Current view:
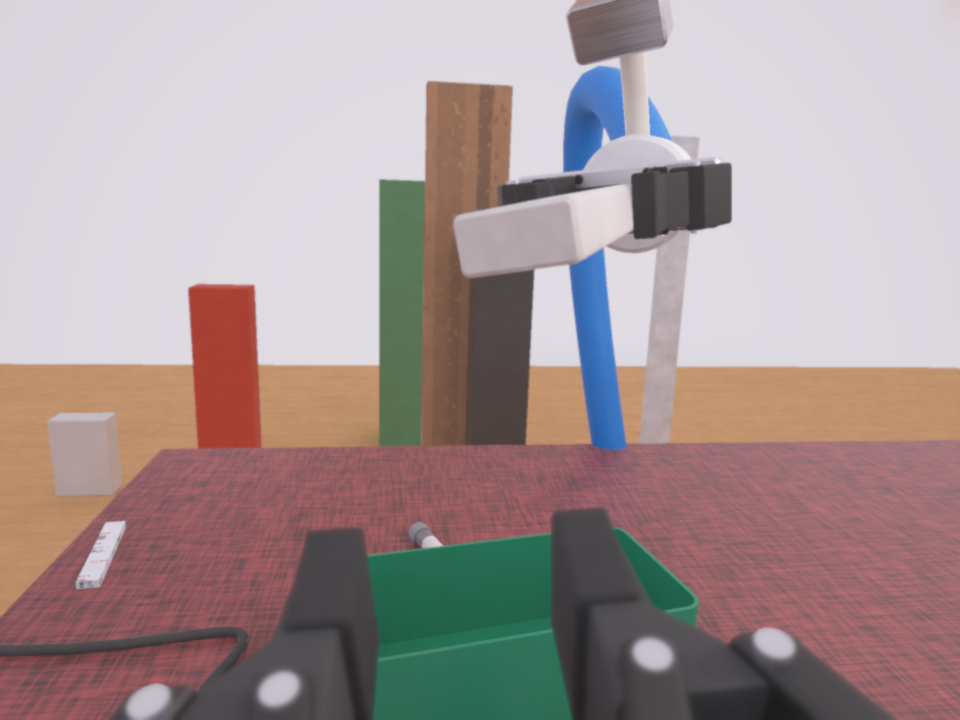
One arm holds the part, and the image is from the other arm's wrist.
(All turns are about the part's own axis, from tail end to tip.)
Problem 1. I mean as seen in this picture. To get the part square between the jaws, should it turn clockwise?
Yes
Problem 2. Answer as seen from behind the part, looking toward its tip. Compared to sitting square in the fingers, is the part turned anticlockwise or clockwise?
Clockwise
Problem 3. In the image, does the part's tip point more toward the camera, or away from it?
Toward
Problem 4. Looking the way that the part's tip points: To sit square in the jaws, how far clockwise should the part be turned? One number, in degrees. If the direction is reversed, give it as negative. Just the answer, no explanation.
-5
